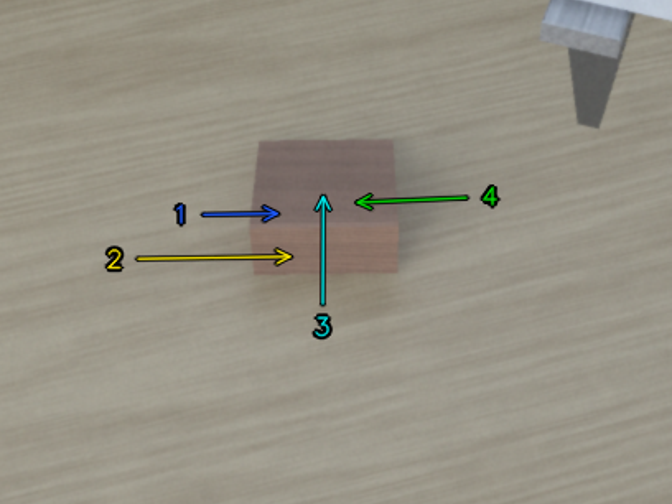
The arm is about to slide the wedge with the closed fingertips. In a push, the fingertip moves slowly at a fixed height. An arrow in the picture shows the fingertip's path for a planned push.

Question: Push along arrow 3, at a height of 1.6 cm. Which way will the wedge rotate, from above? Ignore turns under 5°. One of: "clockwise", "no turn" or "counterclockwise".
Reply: no turn
